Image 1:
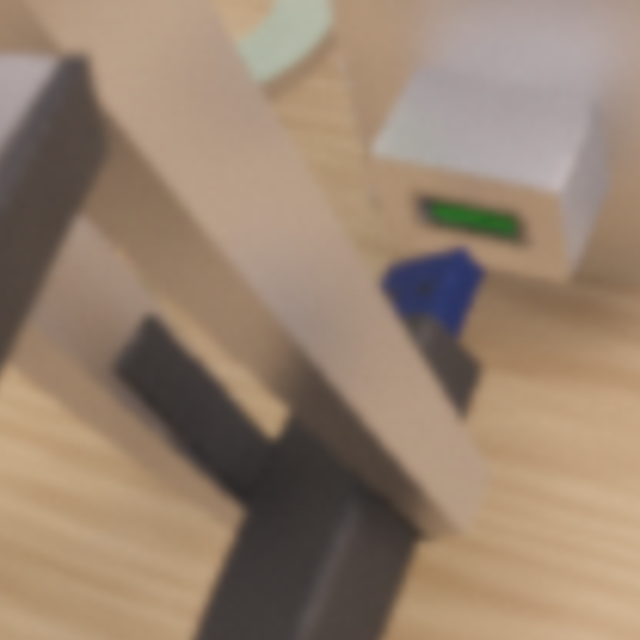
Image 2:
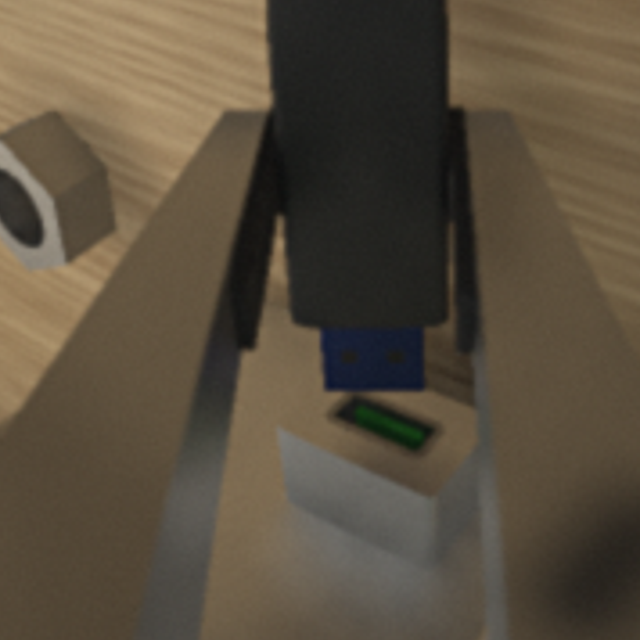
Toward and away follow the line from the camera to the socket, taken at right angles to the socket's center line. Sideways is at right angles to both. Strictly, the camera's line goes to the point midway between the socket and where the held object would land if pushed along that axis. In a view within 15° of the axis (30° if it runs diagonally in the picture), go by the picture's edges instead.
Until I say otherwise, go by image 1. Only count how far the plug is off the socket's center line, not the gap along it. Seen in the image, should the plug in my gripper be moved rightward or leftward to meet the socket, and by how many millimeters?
Rightward, 1.0 mm
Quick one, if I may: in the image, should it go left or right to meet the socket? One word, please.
right
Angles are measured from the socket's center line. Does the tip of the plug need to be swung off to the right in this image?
Yes.
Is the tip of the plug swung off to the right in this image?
No.
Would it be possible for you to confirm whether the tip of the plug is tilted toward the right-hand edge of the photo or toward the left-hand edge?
It is tilted toward the left-hand edge.
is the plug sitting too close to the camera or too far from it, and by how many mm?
too close to the camera, 1.8 mm
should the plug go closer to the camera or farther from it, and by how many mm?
farther from the camera, 1.8 mm
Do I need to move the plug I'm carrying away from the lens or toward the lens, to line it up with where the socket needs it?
I need to move it away from the lens.
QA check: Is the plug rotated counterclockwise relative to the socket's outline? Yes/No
Yes
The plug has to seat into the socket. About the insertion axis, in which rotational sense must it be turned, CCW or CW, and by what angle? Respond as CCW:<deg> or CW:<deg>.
CW:31
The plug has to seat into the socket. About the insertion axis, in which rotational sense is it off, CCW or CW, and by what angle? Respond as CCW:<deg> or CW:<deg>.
CCW:31
